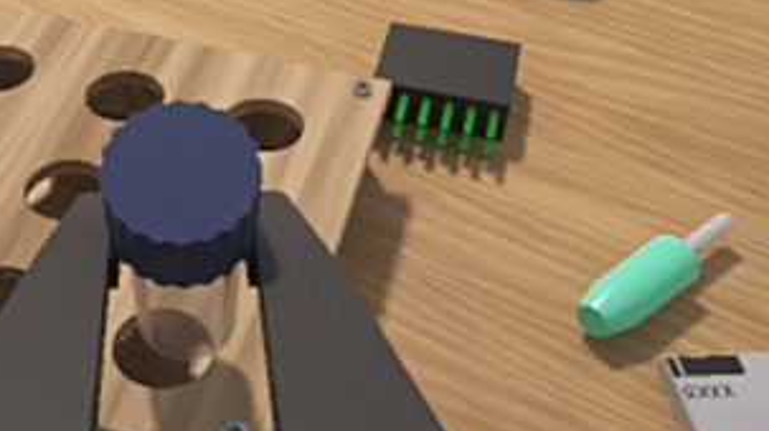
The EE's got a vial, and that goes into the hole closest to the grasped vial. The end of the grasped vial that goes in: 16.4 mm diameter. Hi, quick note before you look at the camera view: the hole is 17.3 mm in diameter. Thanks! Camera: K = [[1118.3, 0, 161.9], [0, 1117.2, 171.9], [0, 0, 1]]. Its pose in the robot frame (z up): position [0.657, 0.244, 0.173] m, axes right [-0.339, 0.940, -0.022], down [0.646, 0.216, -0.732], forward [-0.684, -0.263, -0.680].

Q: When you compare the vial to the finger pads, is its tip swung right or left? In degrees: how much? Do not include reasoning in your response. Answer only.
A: 1° right
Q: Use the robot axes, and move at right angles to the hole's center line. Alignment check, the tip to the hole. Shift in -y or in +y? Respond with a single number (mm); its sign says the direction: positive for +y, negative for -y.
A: -4.2
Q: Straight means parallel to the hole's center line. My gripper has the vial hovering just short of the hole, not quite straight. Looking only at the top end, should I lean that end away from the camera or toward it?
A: Away from the camera.
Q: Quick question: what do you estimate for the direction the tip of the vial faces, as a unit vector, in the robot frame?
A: [-0.31, -0.10, -0.95]
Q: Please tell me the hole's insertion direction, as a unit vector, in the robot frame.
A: [0.00, 0.00, -1.00]
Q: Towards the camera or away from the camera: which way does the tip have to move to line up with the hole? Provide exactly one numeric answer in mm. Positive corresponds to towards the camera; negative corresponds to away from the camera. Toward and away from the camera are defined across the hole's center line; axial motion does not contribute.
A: -0.3
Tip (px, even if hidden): (187, 315)
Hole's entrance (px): (162, 347)
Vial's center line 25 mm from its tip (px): (184, 253)
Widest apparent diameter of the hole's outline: 102 px
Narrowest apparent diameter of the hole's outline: 81 px
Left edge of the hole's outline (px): (111, 348)
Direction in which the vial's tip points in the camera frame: [0.04, 0.47, 0.88]
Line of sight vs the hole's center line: 38°
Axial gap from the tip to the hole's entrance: 8.6 mm
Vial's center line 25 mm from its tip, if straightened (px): (186, 207)
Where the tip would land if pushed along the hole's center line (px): (187, 348)
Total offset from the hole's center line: 4.3 mm
